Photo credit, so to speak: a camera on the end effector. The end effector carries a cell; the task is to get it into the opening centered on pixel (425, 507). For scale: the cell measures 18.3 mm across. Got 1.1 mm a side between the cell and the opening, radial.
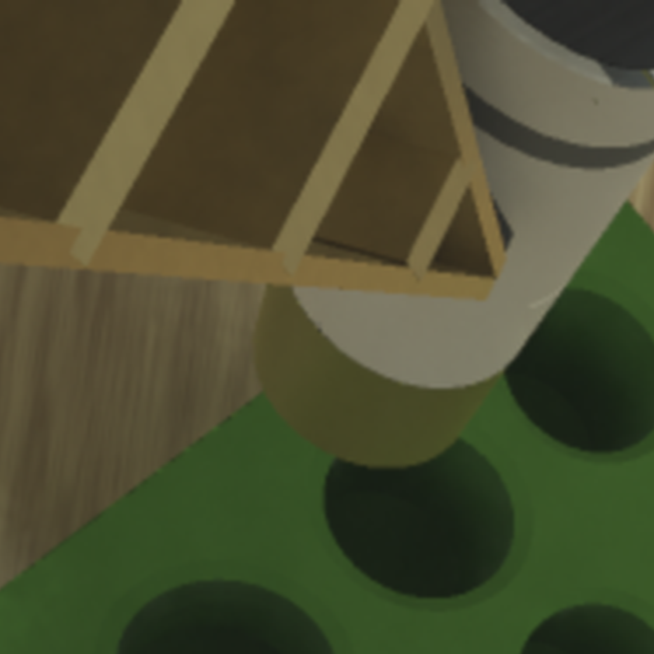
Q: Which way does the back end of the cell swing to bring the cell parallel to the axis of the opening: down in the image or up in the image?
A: Down
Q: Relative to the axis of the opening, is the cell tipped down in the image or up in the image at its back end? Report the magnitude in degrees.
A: 4° up
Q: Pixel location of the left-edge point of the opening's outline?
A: (325, 493)
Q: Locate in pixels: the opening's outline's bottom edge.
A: (425, 595)
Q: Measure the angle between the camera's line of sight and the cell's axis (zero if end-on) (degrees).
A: 24
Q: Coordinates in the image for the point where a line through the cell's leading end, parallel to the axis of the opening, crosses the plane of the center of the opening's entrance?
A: (330, 450)
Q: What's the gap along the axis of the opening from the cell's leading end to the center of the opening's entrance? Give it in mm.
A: 28 mm
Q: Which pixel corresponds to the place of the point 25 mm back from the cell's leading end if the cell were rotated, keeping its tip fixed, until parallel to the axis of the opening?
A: (412, 271)
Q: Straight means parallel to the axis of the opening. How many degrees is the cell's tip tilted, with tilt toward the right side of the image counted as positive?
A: -2°
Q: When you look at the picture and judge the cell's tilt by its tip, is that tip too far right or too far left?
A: The tip is too far left.
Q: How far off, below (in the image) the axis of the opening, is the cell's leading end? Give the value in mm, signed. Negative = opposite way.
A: -5
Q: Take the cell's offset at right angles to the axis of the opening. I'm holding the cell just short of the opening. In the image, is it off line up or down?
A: up
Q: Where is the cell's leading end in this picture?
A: (366, 372)
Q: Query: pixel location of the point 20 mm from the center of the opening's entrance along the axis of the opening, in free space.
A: (460, 464)
